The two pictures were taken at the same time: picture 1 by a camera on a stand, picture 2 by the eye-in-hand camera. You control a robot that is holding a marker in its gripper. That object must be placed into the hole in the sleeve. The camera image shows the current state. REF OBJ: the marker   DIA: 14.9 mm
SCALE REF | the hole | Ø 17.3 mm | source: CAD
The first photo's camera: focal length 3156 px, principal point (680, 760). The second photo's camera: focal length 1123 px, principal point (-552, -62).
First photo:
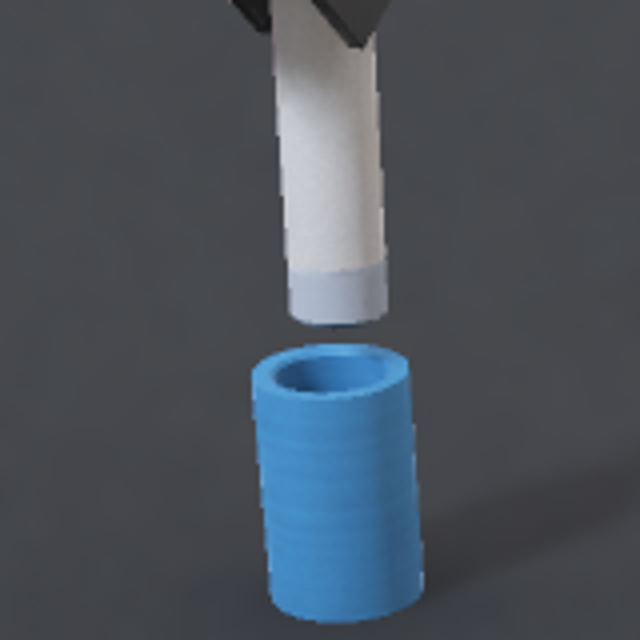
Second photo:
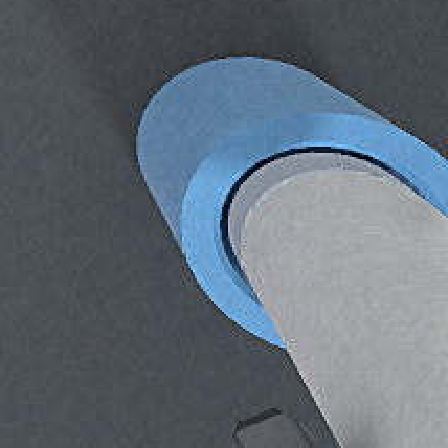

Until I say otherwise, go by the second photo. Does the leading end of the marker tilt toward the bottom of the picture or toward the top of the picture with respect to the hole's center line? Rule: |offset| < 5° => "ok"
ok
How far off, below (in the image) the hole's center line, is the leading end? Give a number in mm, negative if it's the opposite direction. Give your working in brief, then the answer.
Leading end at (324, 231), hole at (328, 236)
Gap along the axis ≈ 7.8 mm
Pushed straight in, it lands at (302, 208)
Its miss has a component of 25.3 px toward the top of the picture
Scale that way ≈ 10.13 px/mm
Offset = 25.3 / 10.13 = 2.5 mm
Answer: -2.5
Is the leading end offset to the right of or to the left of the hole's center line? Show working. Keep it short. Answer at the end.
Leading end at (324, 231), hole at (328, 236)
Gap along the axis ≈ 7.8 mm
Pushed straight in, it lands at (302, 208)
Its miss has a component of 26.7 px to the left
Scale that way ≈ 12.77 px/mm
Offset = 26.7 / 12.77 = 2.1 mm
Answer: Left
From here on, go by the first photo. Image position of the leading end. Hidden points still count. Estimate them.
(339, 316)
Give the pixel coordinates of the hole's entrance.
(330, 371)
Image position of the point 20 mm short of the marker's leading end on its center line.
(332, 187)
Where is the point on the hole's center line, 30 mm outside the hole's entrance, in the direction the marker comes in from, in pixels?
(315, 181)
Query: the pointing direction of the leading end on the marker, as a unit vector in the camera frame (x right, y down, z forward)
[0.01, 0.91, 0.42]
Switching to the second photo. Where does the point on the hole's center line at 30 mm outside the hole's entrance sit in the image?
(441, 356)
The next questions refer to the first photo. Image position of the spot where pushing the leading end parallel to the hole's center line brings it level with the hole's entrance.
(343, 364)
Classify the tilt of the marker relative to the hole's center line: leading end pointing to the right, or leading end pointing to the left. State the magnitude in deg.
1° left
